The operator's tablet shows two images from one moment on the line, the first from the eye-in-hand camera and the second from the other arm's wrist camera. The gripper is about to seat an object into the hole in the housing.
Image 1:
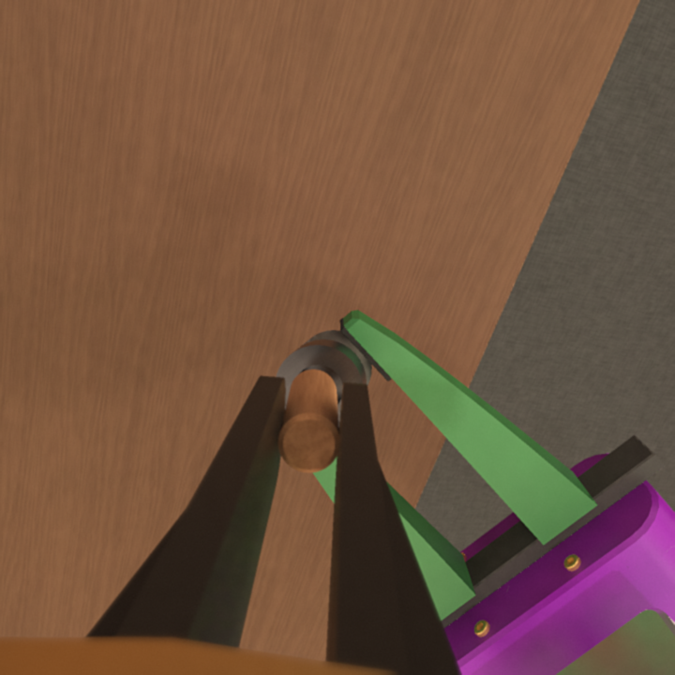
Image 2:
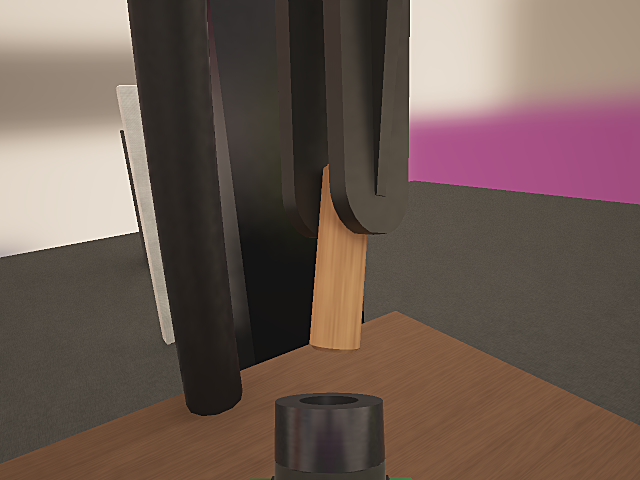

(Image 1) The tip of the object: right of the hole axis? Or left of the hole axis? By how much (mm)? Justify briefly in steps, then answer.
Tip at [313, 391], hole at [318, 389]
Gap along the axis ≈ 10.6 mm
Pushed straight in, it lands at [319, 382]
Its miss has a component of 1.4 px right
Scale that way ≈ 3.81 px/mm
Offset = 1.4 / 3.81 = 0.4 mm
So: 0.4 mm right
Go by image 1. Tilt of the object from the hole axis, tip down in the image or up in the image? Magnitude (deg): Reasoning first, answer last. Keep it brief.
Tip at [313, 391]
30 mm back along its center line: [310, 426]
If it were straight, that would be at [289, 422]
The difference has a component of 2.9 px down in the image
At about 4.9 px/mm, that's 2.9 / 4.9 = 0.6 mm
Its back end leans asin(0.6 / 30) = 1° that way, so its tip points up in the image
So: 1° up
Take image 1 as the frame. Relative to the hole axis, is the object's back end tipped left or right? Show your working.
Tip at [313, 391]
30 mm back along its center line: [310, 426]
If it were straight, that would be at [289, 422]
The difference has a component of 20.8 px right
At about 4.96 px/mm, that's 20.8 / 4.96 = 4.2 mm
Its back end leans asin(4.2 / 30) = 8° that way, so its tip points left
So: right
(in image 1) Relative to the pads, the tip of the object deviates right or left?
left
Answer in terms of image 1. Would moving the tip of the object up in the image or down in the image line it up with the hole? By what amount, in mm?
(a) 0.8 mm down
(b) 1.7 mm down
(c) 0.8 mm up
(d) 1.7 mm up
b
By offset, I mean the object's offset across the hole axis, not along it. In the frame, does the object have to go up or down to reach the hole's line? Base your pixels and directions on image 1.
It has to go down in the frame.
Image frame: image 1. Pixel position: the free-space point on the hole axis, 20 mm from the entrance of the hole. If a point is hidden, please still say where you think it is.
[305, 407]
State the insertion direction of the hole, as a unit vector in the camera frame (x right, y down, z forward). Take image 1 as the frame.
[0.12, -0.13, 0.98]
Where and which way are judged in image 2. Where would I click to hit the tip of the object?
[334, 349]
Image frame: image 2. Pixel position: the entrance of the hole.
[328, 400]
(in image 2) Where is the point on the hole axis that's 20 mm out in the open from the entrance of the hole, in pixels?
[327, 306]
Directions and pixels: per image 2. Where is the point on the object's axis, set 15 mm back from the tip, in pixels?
[339, 282]
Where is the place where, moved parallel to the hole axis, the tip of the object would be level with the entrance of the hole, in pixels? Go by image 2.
[335, 399]
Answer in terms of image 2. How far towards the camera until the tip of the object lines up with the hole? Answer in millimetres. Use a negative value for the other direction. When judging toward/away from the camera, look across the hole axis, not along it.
1.0
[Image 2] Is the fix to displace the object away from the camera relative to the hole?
No
